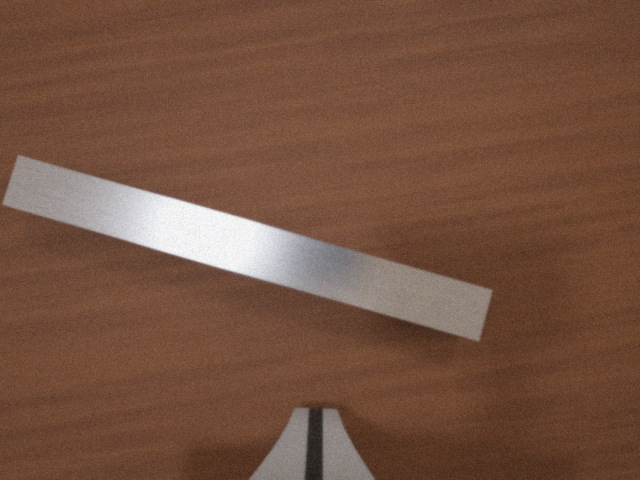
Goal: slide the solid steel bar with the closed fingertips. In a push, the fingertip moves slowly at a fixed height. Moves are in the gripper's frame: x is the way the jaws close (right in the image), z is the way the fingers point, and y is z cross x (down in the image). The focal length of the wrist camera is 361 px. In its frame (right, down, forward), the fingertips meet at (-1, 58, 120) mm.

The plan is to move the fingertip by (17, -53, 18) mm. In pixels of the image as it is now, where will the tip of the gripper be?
(372, 248)

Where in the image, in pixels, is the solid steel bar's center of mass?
(250, 247)

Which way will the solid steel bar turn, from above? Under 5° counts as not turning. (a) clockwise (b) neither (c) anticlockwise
c

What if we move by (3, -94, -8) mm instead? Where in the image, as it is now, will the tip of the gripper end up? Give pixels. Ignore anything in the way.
(339, 114)

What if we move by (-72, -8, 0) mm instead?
(95, 386)
